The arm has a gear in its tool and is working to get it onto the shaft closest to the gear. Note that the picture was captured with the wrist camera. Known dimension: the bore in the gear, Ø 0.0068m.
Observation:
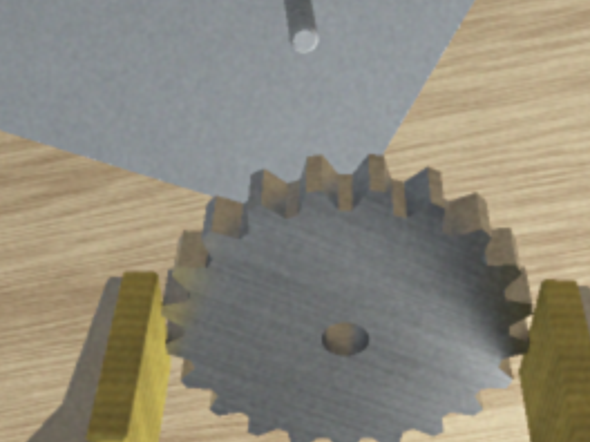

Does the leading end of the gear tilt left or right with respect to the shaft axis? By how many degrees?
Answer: Right, 6.2°
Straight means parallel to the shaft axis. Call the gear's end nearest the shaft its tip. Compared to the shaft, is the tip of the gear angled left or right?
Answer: Right.
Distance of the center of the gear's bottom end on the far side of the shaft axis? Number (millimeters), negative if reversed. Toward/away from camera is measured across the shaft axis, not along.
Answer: 3.4
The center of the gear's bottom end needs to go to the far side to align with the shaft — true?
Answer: No
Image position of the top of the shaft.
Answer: (304, 40)
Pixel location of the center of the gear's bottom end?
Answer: (345, 303)
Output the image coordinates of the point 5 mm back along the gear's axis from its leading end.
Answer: (345, 327)
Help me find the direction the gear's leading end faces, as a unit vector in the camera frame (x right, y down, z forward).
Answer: [0.03, -0.75, 0.66]
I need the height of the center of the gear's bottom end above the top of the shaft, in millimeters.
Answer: 71.0 mm
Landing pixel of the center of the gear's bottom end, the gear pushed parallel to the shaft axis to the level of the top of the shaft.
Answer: (305, 56)
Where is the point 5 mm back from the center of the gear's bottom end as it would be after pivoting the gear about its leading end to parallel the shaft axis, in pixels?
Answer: (349, 326)
